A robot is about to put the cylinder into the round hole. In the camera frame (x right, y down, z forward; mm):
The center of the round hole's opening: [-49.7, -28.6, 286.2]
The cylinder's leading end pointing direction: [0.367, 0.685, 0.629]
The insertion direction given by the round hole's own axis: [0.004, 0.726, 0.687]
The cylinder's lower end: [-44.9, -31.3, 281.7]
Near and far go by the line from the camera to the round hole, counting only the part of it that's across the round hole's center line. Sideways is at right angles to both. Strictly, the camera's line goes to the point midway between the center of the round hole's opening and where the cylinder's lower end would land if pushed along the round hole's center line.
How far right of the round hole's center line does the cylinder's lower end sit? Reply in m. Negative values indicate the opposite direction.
0.004

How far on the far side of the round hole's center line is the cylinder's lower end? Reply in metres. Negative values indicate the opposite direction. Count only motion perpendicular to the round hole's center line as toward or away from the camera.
-0.002

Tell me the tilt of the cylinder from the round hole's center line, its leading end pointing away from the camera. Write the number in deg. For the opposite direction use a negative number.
-5

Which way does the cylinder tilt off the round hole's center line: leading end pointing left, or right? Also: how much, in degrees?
Right, 21°
